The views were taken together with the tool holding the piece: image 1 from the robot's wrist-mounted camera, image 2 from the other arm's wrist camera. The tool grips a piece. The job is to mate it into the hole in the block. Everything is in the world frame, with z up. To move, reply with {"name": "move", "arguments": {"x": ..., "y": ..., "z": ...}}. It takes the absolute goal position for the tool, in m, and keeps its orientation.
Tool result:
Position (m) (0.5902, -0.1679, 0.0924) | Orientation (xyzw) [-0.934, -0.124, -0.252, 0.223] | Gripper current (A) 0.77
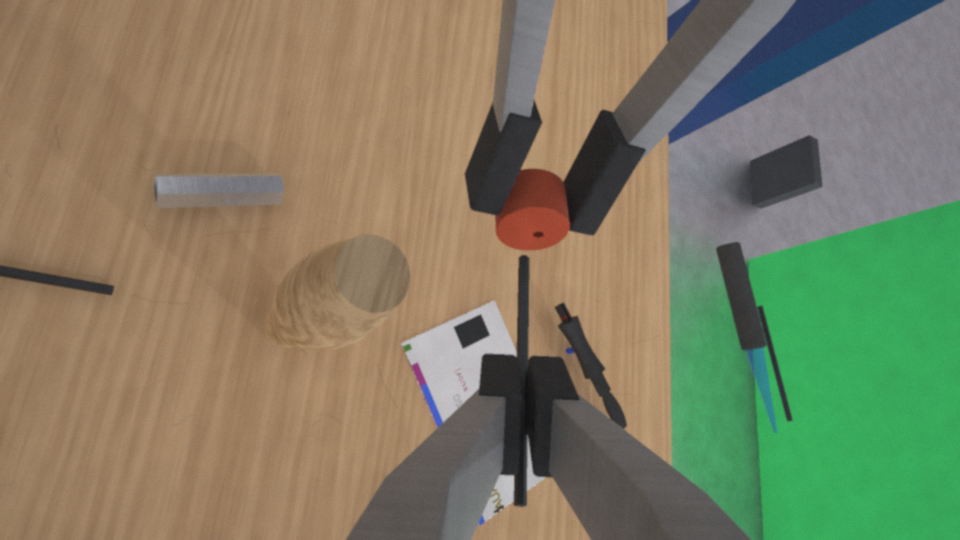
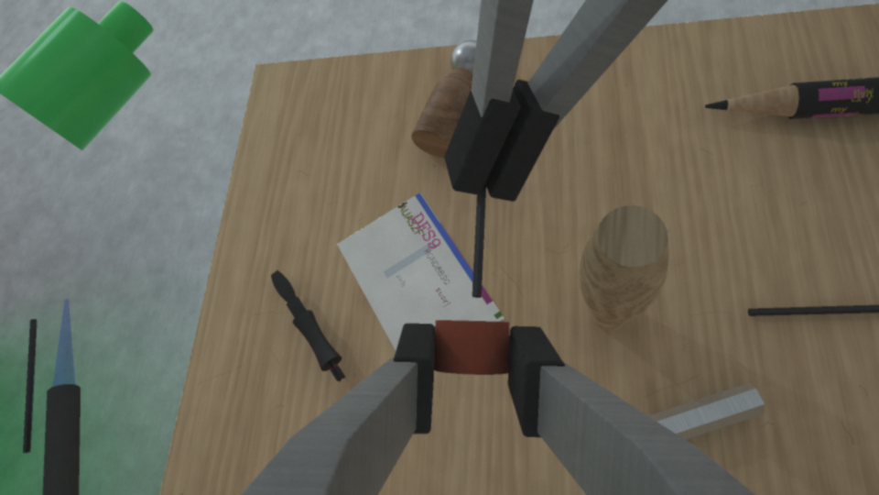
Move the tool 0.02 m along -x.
{"name": "move", "arguments": {"x": 0.5702, "y": -0.1679, "z": 0.0924}}
